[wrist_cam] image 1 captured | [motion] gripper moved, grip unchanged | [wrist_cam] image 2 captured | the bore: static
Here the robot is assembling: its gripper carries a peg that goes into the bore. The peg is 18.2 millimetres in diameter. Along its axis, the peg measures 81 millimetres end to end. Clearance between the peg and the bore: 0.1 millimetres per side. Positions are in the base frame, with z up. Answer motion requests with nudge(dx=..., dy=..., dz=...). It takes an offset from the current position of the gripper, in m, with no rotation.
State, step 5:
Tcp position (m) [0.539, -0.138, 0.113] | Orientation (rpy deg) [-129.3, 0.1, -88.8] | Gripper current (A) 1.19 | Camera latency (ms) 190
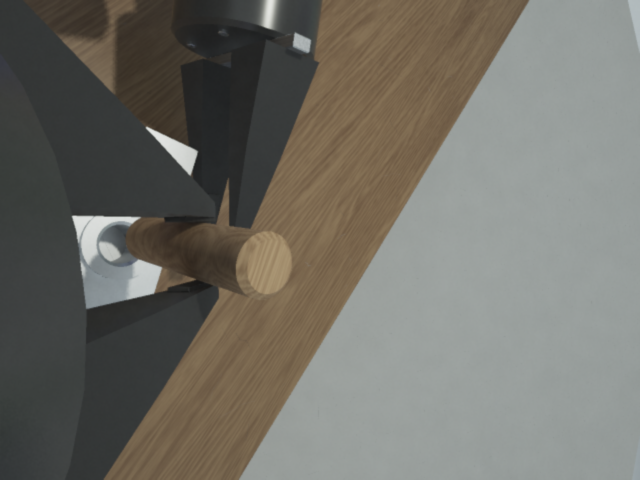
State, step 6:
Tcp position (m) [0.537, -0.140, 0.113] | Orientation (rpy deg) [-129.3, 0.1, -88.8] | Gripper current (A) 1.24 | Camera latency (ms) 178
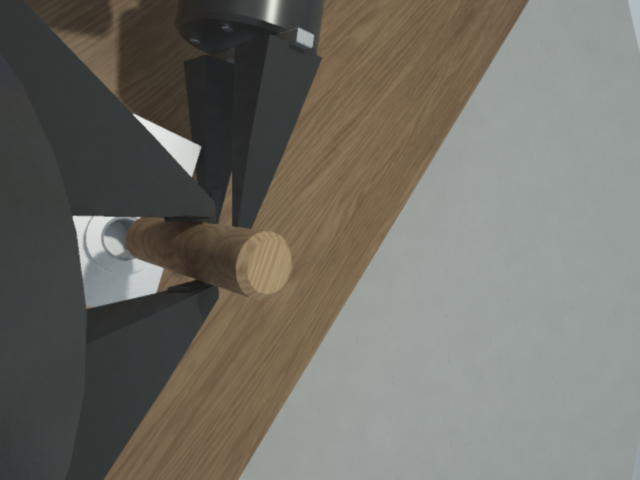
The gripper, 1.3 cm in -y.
nudge(dx=0.000, dy=-0.013, dz=0.000)
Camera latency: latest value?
178 ms
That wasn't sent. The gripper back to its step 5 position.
nudge(dx=0.002, dy=0.002, dz=0.000)
